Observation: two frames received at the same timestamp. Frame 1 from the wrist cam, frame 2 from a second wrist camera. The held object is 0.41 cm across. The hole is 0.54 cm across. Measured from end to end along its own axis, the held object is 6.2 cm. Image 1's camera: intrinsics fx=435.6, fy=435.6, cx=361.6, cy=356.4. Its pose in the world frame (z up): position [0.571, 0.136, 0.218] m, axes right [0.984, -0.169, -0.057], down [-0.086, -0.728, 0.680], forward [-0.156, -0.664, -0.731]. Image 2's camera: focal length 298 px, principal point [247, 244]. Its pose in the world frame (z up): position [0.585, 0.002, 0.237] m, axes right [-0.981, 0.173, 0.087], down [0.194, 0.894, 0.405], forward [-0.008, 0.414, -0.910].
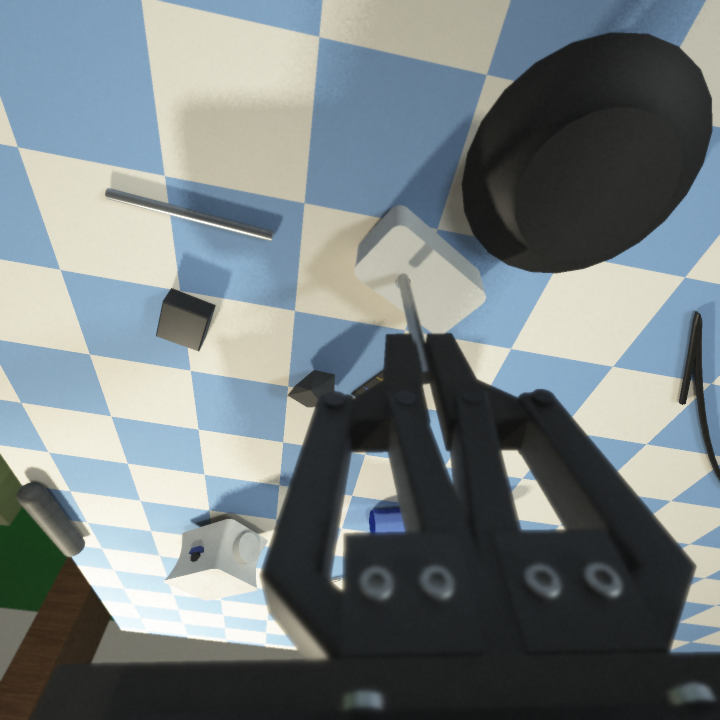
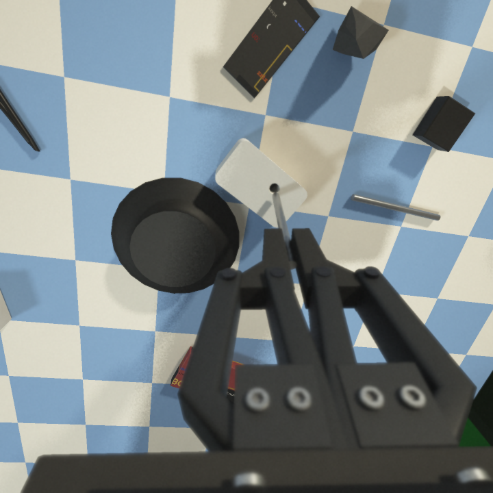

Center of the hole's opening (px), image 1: [403, 282]
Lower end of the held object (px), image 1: [403, 278]
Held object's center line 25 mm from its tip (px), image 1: [410, 309]
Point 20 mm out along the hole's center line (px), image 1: [404, 314]
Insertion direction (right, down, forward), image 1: [0.06, -0.68, 0.73]
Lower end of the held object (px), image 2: [275, 195]
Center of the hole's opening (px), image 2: [274, 188]
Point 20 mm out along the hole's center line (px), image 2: [281, 198]
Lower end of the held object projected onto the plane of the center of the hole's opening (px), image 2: [275, 194]
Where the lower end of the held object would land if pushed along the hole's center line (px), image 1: [403, 274]

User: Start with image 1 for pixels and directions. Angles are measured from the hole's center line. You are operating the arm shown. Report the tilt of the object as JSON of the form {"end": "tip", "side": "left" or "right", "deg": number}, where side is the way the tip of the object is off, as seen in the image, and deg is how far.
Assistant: {"end": "tip", "side": "left", "deg": 5}

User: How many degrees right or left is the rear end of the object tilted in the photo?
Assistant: 5° right.

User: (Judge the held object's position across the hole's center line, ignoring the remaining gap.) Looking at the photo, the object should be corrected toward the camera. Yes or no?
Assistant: No

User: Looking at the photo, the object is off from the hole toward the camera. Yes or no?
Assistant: Yes

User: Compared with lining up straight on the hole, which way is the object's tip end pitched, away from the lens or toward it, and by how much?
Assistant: Away from the lens, 9°

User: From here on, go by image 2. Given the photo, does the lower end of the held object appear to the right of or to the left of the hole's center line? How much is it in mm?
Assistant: 0 mm
